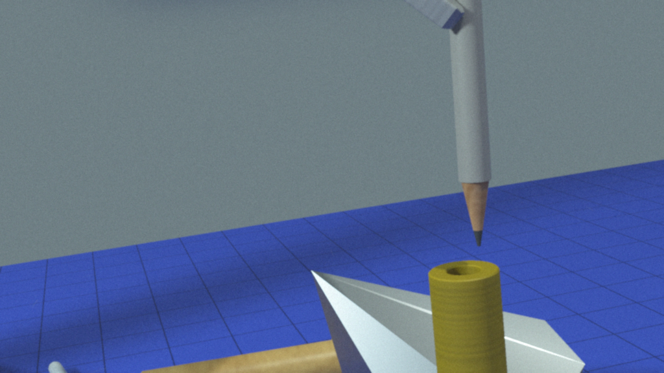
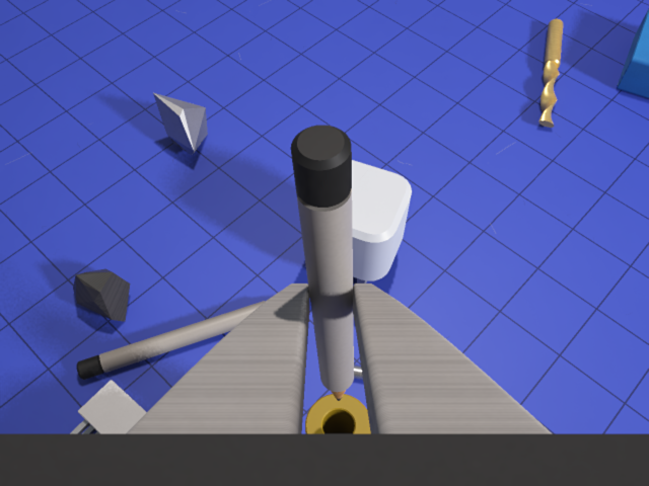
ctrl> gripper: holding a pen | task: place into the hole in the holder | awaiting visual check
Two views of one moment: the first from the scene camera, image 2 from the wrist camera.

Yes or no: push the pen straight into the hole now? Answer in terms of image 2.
No. Swing the pen's top 3° right, pivoting on its lower end. Move the pen 5 mm to the near side. Then guide it straight in.
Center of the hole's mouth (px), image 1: (463,269)
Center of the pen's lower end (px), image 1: (479,246)
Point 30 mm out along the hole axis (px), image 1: (454,162)
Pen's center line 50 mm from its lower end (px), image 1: (467,59)
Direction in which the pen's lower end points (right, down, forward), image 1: [0.08, 0.99, 0.15]
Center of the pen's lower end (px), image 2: (338,399)
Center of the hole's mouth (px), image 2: (338,424)
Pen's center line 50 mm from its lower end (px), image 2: (333,320)
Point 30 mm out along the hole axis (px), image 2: (341,387)
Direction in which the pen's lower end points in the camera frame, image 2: [0.05, 0.55, 0.84]
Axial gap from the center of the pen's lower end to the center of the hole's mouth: 7 mm
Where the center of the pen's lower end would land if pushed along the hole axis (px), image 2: (338,407)
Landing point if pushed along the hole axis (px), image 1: (480,270)

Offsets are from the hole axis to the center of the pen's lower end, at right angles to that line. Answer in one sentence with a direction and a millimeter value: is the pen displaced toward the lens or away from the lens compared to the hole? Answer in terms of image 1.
It is displaced 2 mm toward the lens.

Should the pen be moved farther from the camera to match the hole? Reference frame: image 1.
Yes
